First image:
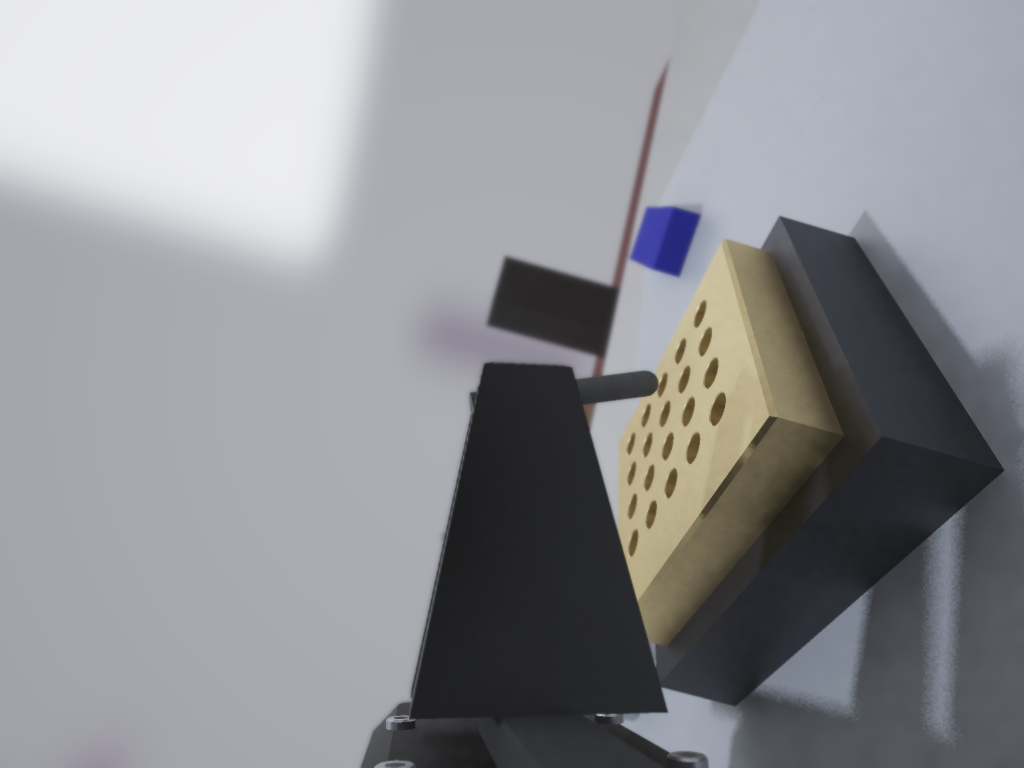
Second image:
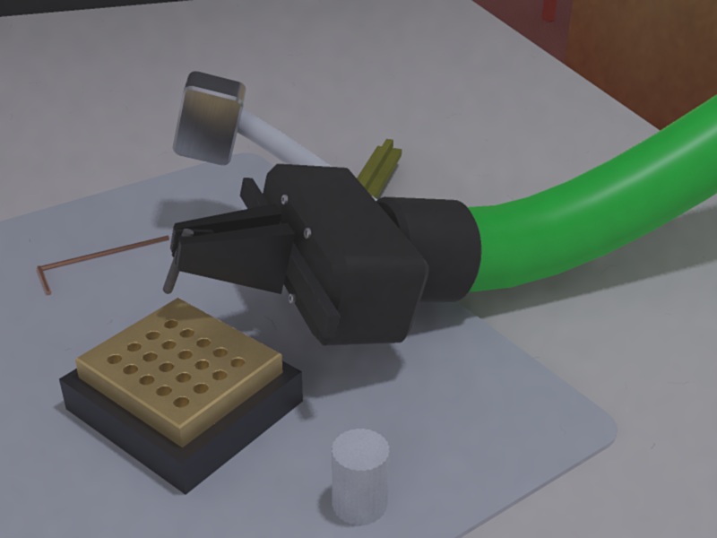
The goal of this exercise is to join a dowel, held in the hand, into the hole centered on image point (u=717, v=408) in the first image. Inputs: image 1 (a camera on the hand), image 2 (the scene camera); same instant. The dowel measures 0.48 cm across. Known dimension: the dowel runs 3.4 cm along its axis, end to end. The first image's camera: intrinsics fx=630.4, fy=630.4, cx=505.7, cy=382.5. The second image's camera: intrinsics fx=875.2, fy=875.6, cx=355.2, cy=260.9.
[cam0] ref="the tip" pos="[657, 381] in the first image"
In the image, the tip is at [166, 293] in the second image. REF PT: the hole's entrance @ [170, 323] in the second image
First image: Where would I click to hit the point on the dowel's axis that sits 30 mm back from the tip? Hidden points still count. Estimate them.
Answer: [495, 402]

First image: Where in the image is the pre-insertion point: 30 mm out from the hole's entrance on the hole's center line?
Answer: [566, 367]

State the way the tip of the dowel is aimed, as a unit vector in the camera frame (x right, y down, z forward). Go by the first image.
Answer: [0.98, -0.12, 0.18]

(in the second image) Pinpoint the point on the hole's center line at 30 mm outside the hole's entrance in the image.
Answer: [163, 271]

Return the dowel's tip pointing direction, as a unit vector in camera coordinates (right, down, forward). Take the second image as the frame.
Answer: [-0.38, 0.84, 0.38]

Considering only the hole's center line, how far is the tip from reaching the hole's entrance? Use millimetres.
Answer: 14.2 mm

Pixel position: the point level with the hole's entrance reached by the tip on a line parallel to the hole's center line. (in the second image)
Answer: [169, 316]

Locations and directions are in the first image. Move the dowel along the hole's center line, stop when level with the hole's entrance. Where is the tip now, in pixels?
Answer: [731, 402]

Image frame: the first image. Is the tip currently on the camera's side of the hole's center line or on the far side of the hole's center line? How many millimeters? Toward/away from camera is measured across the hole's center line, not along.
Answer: Camera's side, 5.5 mm

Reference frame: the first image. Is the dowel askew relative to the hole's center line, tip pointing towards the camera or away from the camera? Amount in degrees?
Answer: Away, 10 degrees

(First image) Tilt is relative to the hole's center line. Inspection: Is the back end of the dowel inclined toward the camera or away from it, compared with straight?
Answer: The back end is inclined 10° toward the camera.

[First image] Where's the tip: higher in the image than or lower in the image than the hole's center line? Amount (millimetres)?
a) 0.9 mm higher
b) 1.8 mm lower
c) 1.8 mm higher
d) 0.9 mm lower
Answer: c

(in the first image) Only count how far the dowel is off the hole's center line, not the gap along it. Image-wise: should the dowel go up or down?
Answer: Down

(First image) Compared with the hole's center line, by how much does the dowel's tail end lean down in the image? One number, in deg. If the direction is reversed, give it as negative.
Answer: 22

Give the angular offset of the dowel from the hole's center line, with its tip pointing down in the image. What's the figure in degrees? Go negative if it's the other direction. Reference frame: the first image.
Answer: -22
